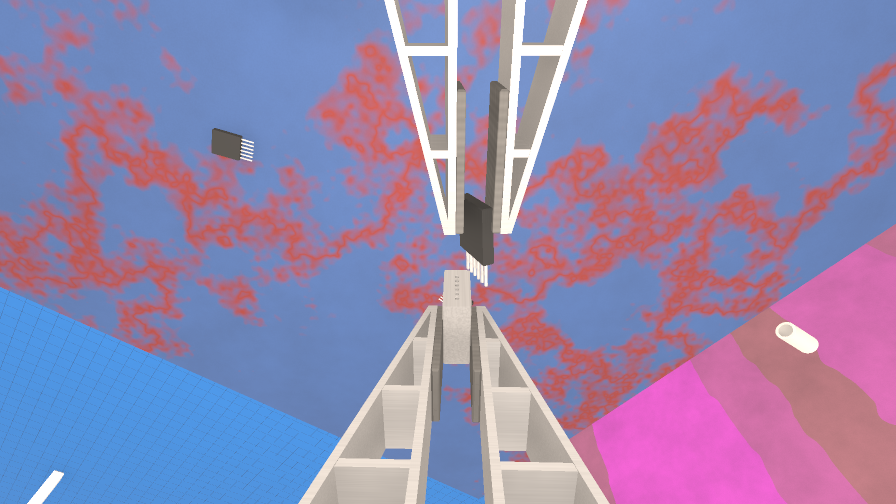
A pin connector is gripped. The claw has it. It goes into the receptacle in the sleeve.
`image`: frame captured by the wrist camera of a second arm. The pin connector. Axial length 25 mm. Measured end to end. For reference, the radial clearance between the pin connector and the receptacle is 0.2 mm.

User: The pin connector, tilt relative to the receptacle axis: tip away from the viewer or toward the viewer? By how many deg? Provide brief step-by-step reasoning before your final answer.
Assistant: Tip at [476, 276]
20 mm back along its center line: [475, 217]
If it were straight, that would be at [479, 219]
The difference has a component of 1.6 px away from the viewer
At about 1.4 px/mm, that's 1.6 / 1.4 = 1.1 mm
Its tail end leans asin(1.1 / 20) = 3° that way, so its tip points toward the viewer
Final answer: Toward, 3°

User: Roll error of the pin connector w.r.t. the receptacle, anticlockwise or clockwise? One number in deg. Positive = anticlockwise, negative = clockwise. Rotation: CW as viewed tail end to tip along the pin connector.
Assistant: 24

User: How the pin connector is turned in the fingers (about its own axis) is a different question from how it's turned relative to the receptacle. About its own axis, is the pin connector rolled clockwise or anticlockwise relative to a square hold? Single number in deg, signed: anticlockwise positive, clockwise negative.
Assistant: 20

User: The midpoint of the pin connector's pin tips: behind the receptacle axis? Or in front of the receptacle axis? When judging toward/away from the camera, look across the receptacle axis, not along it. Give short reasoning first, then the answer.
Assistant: Tip at [476, 276], receptacle at [457, 287]
Gap along the axis ≈ 6.6 mm
Pushed straight in, it lands at [476, 294]
Its miss has a component of 6.4 px toward the viewer
Scale that way ≈ 1.71 px/mm
Offset = 6.4 / 1.71 = 3.7 mm
Final answer: In front

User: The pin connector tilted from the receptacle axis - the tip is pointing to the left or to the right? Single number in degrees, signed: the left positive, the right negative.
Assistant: -3
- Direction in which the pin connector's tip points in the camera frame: [0.05, 0.90, 0.43]
